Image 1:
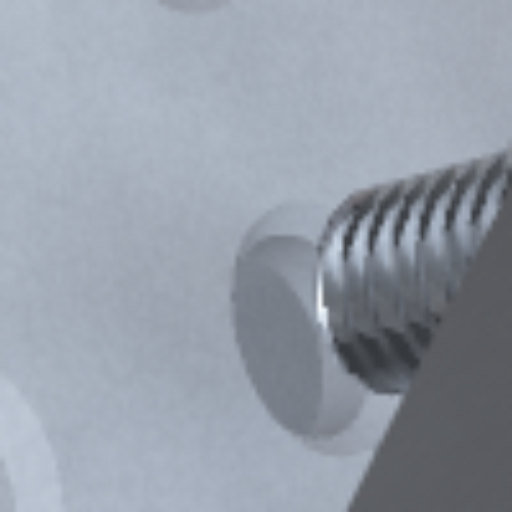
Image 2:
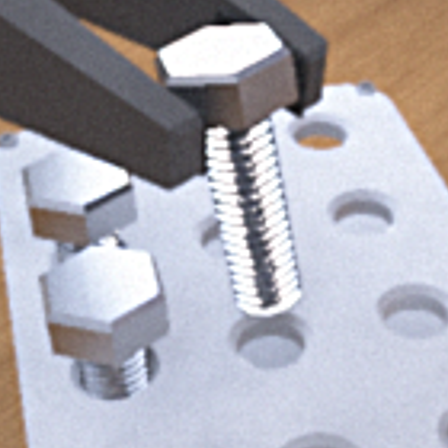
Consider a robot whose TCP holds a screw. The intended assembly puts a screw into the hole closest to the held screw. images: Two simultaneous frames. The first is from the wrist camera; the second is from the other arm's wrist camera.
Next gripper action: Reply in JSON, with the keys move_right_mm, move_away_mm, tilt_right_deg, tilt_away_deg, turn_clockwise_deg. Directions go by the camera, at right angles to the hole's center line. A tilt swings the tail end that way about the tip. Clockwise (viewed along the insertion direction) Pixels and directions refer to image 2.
{"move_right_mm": 0.2, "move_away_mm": -3.7, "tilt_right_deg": 9, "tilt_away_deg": -8, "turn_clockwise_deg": 0}
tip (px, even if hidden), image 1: (385, 290)
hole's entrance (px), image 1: (323, 326)
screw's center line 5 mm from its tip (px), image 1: (433, 279)
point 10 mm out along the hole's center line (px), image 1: (424, 283)
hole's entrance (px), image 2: (270, 338)
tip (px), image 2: (269, 298)
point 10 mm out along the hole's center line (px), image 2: (270, 306)
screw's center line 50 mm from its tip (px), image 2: (228, 94)
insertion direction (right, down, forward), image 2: [0.00, 0.71, 0.70]
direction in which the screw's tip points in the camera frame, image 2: [0.15, 0.79, 0.60]
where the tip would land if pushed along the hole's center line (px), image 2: (269, 327)
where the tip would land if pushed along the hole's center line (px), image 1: (291, 330)
